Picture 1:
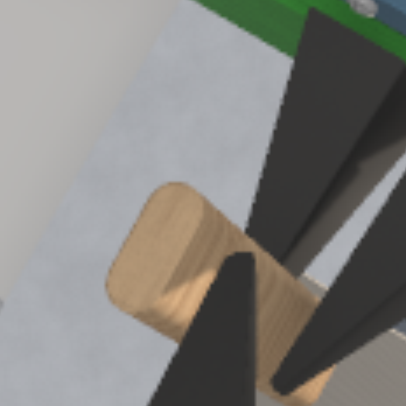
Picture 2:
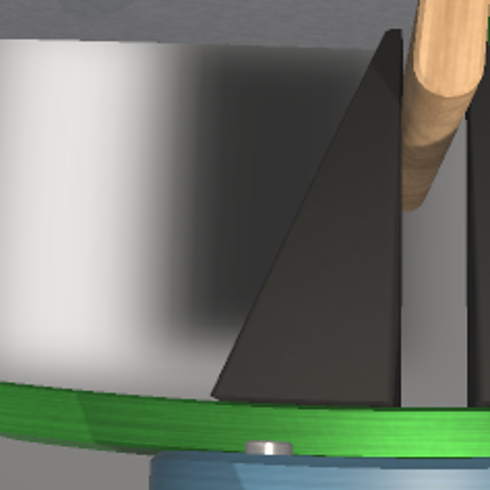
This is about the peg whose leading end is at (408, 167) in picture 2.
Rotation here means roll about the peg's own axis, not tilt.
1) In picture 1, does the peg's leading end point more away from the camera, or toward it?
Toward
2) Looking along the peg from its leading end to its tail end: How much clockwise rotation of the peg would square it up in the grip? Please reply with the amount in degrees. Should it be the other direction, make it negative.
6
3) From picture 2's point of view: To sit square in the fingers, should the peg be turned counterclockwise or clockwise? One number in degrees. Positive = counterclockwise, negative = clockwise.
6
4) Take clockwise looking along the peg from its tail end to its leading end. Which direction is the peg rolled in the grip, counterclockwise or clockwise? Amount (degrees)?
6° clockwise
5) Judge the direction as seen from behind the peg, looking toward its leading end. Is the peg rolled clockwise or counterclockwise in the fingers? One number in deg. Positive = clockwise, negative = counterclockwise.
6
